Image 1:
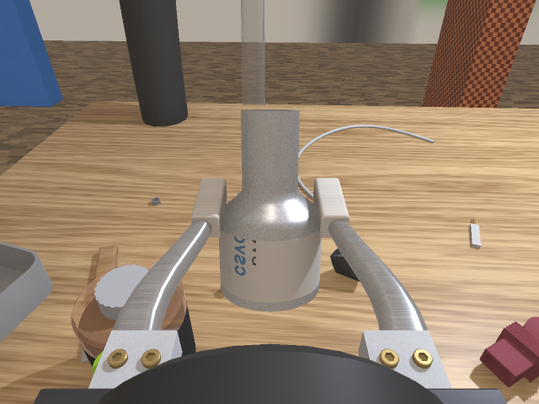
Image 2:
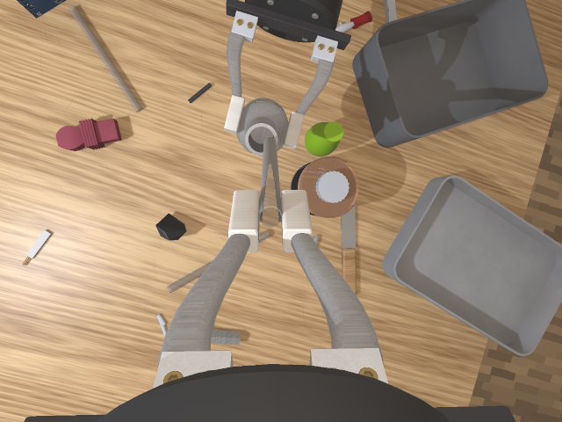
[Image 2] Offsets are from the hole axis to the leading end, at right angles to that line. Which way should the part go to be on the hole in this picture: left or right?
left

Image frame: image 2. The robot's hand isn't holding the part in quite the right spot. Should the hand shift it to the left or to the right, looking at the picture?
It should shift it to the left.

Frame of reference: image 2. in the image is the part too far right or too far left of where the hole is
too far right

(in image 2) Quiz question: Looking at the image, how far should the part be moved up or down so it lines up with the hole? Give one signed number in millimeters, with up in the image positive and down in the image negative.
+2.1 mm

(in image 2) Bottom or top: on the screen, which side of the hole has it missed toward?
bottom

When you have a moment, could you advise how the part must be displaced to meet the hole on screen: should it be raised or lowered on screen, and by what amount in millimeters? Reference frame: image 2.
Raised, 2.1 mm
